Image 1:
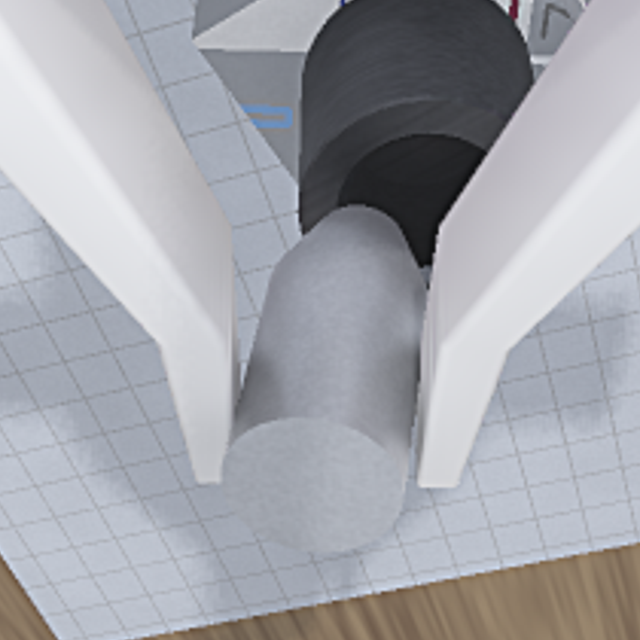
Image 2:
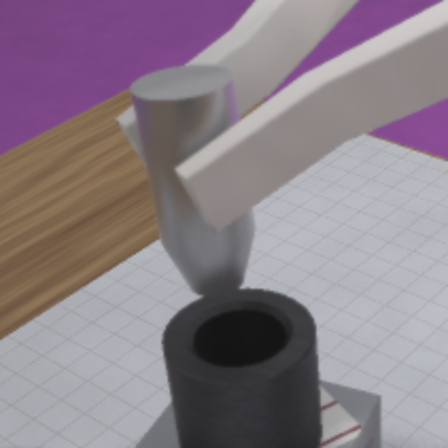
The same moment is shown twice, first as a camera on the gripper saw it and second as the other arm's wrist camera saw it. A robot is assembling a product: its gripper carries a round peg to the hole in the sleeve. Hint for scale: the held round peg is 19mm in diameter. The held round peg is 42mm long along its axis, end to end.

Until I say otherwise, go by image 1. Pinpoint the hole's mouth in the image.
(424, 211)
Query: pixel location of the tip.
(359, 245)
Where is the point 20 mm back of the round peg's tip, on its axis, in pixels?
(338, 349)
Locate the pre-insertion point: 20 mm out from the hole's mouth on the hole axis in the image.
(431, 313)
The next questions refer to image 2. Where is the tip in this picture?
(217, 282)
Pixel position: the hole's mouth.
(239, 332)
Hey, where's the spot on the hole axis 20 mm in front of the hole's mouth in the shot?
(229, 251)
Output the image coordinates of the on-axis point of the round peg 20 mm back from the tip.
(201, 193)
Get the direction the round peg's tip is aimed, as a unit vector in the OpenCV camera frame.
[0.09, 0.85, 0.52]
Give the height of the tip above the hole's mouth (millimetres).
7.6
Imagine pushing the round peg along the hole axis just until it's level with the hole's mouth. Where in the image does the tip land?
(220, 312)
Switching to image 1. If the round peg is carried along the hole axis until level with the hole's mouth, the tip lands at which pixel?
(358, 207)
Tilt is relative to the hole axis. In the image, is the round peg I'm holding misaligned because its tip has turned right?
Yes
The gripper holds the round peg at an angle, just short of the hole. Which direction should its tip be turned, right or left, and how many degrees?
Left, 7 degrees
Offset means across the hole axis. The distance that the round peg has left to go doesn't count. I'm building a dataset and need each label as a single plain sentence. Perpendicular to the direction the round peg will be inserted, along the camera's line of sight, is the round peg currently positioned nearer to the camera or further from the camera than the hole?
It is positioned nearer to the camera.
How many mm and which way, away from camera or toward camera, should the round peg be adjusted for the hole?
1.1 mm away from the camera.
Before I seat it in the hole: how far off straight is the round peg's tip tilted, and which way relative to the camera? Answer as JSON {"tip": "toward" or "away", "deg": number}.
{"tip": "away", "deg": 2}
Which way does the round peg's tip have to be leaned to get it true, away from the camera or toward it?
Toward
